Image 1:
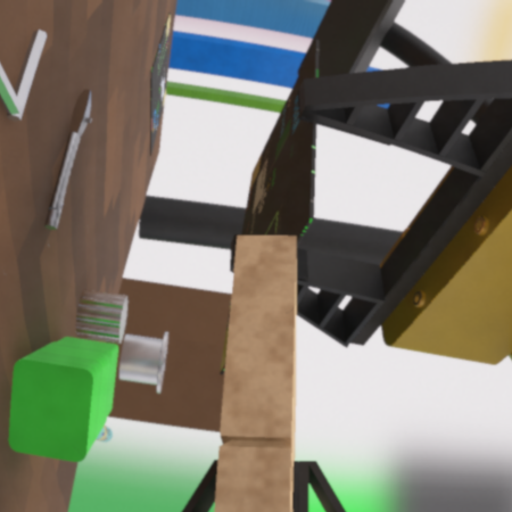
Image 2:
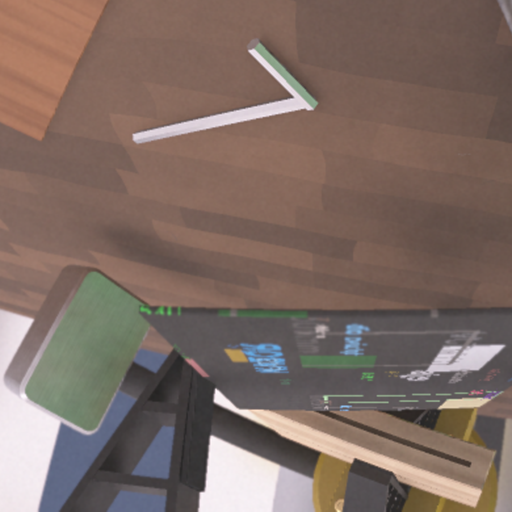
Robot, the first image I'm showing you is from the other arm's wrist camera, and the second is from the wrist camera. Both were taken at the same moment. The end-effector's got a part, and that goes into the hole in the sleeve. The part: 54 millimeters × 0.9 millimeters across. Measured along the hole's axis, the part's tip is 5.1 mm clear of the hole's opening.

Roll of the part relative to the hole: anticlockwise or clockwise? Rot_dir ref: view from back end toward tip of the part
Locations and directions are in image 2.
anticlockwise
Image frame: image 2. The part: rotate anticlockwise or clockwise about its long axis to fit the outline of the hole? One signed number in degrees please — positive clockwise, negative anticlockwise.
22.8
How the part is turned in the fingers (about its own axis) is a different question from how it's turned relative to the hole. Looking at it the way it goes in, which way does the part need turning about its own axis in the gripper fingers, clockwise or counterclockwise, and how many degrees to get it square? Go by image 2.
2.5° clockwise
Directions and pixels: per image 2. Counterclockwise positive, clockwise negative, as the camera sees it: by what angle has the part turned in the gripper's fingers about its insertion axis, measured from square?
2.5°
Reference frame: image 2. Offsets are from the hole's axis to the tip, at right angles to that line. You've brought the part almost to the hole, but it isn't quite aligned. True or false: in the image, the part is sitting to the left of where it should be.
False
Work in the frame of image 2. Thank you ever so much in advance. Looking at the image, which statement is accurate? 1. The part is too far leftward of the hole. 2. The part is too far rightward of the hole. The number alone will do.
2
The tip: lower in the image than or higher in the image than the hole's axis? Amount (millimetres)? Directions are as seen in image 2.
higher, 2.8 mm
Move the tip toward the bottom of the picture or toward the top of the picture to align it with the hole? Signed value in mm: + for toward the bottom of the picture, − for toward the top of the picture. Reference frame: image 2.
2.8
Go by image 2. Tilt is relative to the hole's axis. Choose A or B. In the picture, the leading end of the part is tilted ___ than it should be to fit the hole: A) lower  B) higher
B
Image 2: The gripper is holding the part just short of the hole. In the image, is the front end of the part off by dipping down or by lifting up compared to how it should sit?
up
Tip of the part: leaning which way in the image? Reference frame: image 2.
Left
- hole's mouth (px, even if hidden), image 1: (272, 329)
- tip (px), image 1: (259, 307)
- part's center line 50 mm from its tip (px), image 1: (275, 173)
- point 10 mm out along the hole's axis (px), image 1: (274, 289)
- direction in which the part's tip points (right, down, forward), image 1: [-0.04, 0.73, -0.68]
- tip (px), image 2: (359, 408)
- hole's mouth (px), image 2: (358, 425)
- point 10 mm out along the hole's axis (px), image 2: (352, 416)
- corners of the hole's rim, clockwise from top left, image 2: (258, 382), (467, 460), (465, 466), (255, 387)
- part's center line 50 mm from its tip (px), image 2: (370, 370)
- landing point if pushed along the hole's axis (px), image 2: (361, 413)
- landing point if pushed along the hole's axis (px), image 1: (258, 328)
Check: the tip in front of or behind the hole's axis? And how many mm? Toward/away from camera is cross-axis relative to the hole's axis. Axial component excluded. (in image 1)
0.0 mm
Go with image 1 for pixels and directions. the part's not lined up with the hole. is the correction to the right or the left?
to the right
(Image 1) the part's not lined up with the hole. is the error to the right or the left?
to the left
